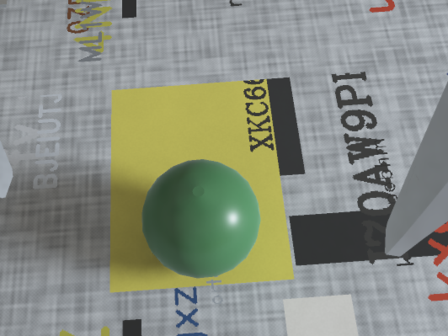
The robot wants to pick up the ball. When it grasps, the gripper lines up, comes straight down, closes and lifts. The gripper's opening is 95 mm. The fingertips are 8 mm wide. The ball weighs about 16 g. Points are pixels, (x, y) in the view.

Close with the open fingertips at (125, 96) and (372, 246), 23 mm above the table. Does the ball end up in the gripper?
No
